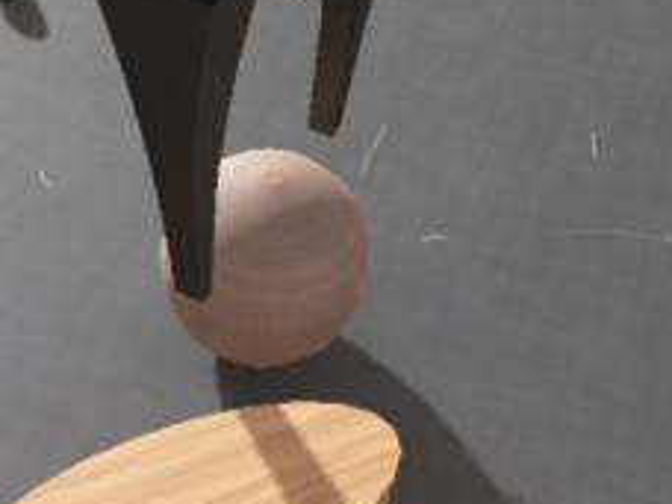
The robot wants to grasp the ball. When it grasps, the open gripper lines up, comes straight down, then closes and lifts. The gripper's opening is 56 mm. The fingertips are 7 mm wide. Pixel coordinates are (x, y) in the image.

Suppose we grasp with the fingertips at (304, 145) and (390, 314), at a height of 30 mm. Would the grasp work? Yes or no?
No
